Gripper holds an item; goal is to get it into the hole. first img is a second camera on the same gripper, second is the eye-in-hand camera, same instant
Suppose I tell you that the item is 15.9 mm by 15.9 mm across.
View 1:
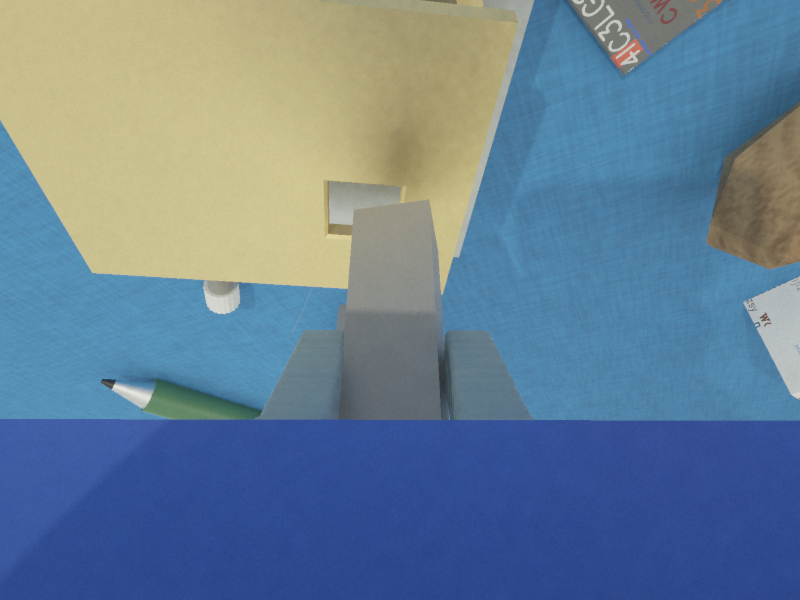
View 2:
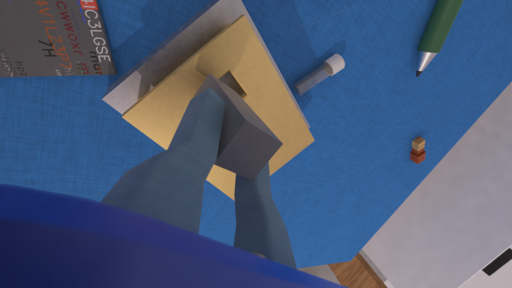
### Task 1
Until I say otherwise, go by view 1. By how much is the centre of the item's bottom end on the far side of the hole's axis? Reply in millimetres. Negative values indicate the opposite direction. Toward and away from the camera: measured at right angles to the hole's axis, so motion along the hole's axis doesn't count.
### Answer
-5.3

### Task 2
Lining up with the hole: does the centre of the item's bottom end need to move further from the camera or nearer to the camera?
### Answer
further

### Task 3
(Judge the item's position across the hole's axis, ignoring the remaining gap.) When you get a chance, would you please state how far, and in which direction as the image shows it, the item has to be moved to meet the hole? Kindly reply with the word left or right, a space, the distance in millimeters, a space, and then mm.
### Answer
left 8.1 mm

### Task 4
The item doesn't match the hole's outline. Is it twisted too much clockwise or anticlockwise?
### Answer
anticlockwise

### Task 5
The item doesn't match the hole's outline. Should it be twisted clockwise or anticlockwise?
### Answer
clockwise

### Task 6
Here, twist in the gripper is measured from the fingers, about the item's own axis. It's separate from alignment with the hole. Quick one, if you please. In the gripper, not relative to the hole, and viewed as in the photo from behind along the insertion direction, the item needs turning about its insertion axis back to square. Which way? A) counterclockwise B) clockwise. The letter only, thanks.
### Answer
B

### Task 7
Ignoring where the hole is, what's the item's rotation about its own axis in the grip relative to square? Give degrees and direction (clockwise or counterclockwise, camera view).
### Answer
11° counterclockwise

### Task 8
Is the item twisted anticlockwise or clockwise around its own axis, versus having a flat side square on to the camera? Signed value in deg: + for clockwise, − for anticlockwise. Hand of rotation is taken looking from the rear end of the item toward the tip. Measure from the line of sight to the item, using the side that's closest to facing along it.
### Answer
-10

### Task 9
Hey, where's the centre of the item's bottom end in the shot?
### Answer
(398, 231)

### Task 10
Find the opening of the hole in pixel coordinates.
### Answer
(363, 213)

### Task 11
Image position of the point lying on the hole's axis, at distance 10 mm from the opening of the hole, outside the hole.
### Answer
(361, 244)

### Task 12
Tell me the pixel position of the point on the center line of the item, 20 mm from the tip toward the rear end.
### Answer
(397, 304)

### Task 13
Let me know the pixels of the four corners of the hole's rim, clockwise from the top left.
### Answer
(327, 182), (402, 188), (395, 240), (327, 236)

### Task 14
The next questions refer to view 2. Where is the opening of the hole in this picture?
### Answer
(226, 93)

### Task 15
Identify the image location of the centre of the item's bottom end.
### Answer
(213, 96)

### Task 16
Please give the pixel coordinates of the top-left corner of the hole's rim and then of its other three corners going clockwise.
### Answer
(204, 91), (229, 70), (247, 95), (224, 113)

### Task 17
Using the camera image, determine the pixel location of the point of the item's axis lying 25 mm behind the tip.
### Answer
(227, 117)

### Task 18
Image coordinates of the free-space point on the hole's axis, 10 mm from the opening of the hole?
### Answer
(231, 99)

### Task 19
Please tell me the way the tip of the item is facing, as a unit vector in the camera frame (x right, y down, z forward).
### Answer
[-0.37, -0.51, 0.77]

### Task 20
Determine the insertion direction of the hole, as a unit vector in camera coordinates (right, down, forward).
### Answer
[-0.37, -0.51, 0.77]

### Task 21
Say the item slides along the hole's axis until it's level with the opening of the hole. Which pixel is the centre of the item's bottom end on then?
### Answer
(209, 89)

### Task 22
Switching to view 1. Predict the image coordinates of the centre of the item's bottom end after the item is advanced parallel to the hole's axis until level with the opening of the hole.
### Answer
(398, 198)

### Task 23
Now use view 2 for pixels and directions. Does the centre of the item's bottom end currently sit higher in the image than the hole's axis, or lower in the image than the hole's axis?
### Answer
higher
